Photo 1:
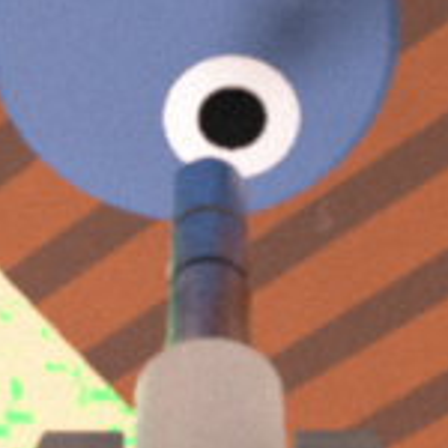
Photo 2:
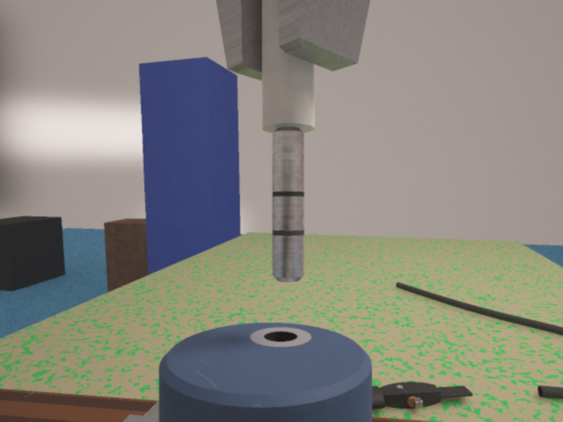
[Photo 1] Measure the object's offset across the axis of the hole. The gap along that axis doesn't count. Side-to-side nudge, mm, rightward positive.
2.1 mm
